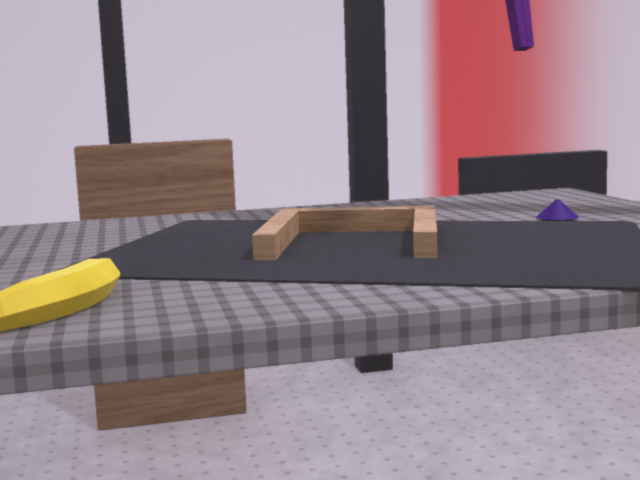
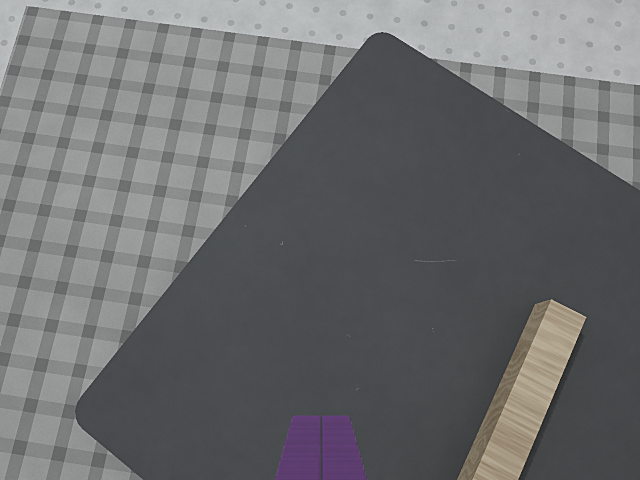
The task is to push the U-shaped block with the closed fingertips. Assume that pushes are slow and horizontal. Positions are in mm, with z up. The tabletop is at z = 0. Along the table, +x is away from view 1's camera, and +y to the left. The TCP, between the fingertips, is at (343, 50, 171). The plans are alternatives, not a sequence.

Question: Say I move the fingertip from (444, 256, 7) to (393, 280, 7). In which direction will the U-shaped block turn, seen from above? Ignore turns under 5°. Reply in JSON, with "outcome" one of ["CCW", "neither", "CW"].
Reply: {"outcome": "CCW"}

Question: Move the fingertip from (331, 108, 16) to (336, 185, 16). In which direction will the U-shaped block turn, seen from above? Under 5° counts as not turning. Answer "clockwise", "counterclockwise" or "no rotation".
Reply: clockwise

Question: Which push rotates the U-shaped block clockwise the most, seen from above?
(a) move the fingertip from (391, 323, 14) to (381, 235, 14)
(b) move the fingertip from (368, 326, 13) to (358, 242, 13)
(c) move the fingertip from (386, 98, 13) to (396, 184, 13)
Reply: (a)

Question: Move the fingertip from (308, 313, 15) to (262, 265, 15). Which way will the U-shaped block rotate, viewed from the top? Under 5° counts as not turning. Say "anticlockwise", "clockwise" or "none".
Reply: anticlockwise

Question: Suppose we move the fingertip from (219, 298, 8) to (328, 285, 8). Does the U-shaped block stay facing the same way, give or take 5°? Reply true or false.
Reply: false

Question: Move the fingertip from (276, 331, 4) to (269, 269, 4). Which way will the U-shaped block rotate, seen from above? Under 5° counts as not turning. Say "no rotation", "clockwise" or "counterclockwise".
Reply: counterclockwise
